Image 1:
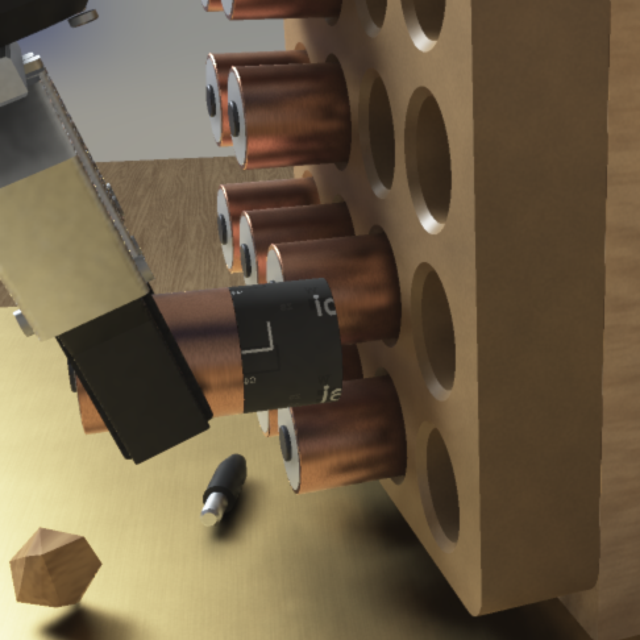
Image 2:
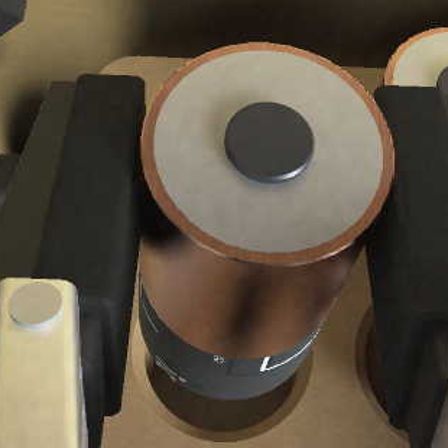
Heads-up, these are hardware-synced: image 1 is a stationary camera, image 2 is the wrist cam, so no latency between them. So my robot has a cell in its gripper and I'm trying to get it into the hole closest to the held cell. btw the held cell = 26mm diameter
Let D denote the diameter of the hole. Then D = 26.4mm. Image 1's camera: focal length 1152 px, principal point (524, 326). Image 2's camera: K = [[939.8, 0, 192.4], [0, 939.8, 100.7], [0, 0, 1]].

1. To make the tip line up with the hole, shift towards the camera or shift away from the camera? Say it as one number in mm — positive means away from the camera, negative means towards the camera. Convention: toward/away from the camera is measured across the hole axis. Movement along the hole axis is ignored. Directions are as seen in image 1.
0.4
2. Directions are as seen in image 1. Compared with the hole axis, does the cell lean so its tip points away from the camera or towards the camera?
towards
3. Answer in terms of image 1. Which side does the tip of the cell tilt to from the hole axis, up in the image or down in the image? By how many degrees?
down, 1 degree
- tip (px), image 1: (330, 339)
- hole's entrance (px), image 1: (431, 331)
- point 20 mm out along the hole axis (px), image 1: (341, 344)
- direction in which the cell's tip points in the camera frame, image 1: [0.94, -0.11, 0.33]
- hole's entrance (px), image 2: (222, 348)
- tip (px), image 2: (227, 310)
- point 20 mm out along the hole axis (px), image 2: (226, 306)
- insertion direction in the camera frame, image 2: [0.00, 0.53, 0.85]
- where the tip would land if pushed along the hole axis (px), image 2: (222, 356)
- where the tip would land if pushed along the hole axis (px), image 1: (431, 325)
